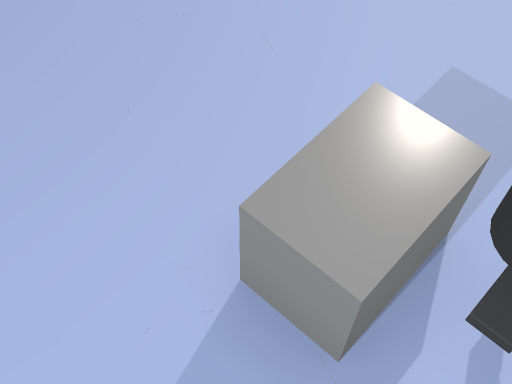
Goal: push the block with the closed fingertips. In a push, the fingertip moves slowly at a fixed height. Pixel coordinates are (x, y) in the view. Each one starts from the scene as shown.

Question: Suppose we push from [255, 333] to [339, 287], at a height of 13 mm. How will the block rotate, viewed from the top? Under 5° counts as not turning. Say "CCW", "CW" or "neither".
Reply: CCW

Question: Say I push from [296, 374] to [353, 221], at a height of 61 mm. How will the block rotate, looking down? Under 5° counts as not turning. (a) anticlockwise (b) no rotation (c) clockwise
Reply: b

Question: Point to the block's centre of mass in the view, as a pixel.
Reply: [357, 220]

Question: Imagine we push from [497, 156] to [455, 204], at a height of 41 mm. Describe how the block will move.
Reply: It slides, and turns clockwise by about 10° (seen from above).

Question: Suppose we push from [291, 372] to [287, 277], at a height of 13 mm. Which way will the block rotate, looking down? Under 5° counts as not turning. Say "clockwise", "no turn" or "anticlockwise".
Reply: clockwise

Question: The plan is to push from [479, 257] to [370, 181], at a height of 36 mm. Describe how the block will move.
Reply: It slides, and turns counterclockwise by about 30° (seen from above).

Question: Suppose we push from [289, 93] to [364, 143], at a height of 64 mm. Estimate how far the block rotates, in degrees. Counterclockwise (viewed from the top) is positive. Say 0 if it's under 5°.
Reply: -10
